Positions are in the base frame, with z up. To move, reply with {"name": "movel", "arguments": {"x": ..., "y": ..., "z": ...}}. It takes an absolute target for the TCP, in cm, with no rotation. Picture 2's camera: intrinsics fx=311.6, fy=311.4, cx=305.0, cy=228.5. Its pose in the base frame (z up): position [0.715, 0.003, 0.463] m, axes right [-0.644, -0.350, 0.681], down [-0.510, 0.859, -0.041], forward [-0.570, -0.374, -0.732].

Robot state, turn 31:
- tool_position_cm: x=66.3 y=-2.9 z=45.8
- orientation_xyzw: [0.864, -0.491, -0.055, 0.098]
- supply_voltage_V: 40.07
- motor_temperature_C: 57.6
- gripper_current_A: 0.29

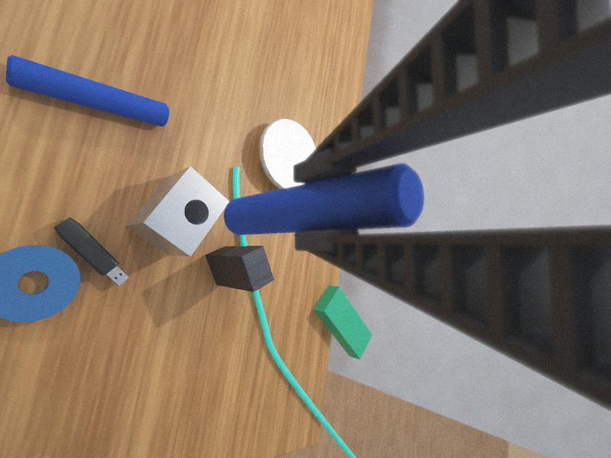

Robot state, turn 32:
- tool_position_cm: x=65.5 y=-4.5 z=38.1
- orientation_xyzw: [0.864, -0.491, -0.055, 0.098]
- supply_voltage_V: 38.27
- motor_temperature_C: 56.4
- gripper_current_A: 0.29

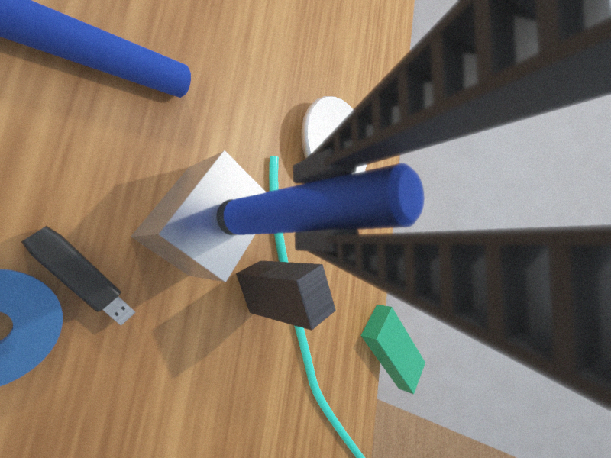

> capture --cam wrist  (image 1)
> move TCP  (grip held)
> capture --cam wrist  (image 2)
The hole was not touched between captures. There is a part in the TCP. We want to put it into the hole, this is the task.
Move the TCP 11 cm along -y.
{"name": "movel", "arguments": {"x": 65.5, "y": -15.5, "z": 38.1}}
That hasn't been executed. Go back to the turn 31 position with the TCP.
{"name": "movel", "arguments": {"x": 66.3, "y": -2.9, "z": 45.8}}
